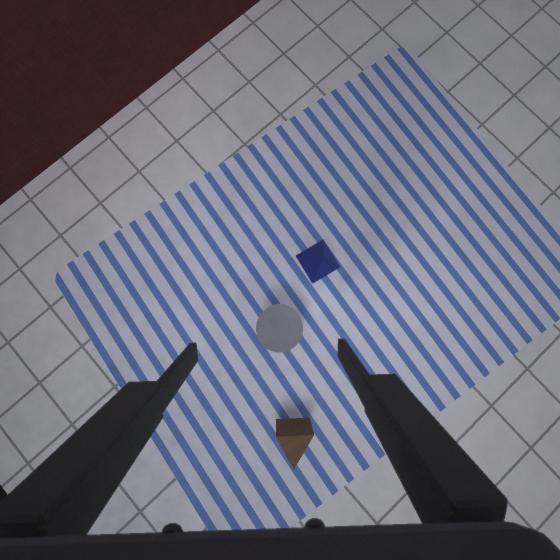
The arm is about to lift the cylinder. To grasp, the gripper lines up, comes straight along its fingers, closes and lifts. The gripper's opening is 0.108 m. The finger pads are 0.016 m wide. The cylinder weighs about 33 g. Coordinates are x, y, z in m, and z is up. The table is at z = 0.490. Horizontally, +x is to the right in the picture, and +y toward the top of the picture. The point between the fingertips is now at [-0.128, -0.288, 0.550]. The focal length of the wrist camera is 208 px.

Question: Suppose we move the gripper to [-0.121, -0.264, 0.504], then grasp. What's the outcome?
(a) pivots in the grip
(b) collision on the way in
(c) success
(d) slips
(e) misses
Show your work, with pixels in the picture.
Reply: Open fingertips: [224, 315] and [331, 312]
Their height above the table: 0.014 m
Way in: clear.
The fingers overlap it by 0.012 m from their tips.
Width at the pads: 0.043 m
Once gripped, the pads press on it about 10° from head-on.
Weight: about 33 g
Center of mass: [279, 326]
The pads can hold that.
Answer: c

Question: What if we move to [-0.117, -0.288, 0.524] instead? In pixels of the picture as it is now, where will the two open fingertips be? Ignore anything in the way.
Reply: [221, 344] and [341, 340]

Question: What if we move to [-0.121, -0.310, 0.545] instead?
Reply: [209, 379] and [345, 375]

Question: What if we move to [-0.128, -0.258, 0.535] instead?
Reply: [205, 311] and [331, 307]

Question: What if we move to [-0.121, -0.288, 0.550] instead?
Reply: [207, 351] and [347, 347]

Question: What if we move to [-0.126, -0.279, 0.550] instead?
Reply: [201, 339] and [340, 335]

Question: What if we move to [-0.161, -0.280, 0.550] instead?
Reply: [155, 341] and [294, 337]

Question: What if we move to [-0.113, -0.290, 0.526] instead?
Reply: [225, 347] and [347, 343]

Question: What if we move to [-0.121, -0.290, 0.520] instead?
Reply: [218, 345] and [335, 342]
